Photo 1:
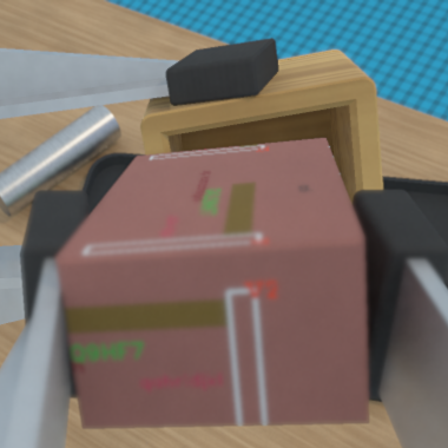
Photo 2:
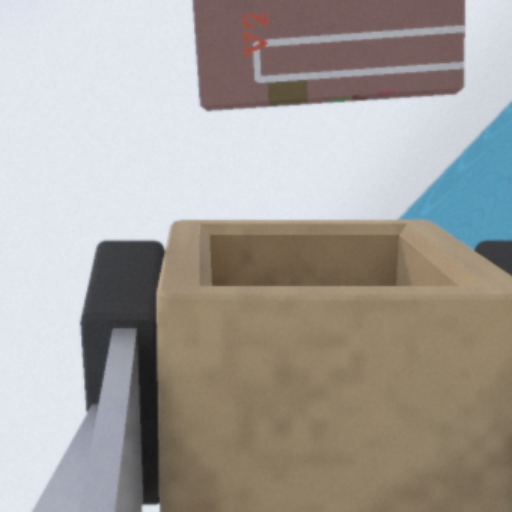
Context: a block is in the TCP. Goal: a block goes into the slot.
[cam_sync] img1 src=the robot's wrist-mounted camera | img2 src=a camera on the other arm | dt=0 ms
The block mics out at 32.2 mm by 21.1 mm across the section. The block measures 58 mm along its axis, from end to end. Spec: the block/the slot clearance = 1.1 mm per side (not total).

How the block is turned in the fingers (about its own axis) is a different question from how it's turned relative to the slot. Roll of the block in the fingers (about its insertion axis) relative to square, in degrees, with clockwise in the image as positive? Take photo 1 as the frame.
-7°

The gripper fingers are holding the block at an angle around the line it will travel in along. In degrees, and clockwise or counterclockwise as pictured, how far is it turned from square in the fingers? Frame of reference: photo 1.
7 degrees, counterclockwise

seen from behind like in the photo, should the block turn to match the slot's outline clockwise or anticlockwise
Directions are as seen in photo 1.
anticlockwise

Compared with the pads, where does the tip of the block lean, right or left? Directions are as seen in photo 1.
Right

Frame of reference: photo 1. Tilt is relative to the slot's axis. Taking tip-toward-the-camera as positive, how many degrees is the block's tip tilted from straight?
-4 degrees

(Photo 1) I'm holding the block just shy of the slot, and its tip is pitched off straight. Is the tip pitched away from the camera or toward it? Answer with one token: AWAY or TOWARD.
AWAY

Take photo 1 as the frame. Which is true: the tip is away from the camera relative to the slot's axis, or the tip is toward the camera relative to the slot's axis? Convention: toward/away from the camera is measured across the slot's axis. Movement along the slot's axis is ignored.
Toward

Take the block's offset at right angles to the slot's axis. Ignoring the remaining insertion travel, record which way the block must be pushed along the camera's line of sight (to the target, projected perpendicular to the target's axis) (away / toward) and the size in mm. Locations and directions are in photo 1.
Away, 1.3 mm
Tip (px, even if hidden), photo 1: (234, 205)
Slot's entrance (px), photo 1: (264, 180)
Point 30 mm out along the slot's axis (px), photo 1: (275, 233)
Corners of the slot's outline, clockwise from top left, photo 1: (167, 137), (350, 106), (359, 223), (186, 247)
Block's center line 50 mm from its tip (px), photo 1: (216, 313)
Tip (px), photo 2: (319, 87)
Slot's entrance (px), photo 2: (320, 249)
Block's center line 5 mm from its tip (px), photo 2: (318, 32)
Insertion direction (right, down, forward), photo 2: [0.00, 0.96, 0.28]
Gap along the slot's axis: 16.7 mm
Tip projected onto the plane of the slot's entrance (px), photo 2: (314, 260)
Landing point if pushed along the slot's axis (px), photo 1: (232, 179)

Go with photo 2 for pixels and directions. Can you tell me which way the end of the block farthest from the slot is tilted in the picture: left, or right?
Left

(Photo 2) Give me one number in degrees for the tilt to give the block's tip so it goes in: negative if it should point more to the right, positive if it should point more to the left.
+4°
